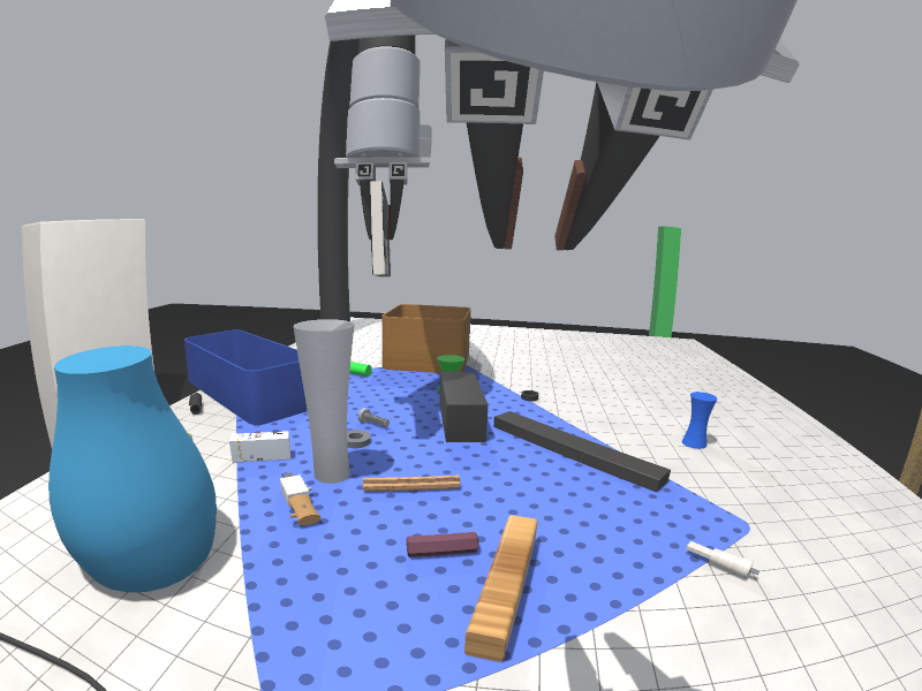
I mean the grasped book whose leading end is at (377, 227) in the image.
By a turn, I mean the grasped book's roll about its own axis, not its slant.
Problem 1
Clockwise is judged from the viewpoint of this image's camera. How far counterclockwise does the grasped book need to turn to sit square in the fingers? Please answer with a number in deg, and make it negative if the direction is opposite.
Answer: -2
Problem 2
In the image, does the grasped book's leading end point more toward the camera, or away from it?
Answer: toward
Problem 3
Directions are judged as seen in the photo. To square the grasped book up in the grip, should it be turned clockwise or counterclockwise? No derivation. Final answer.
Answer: clockwise
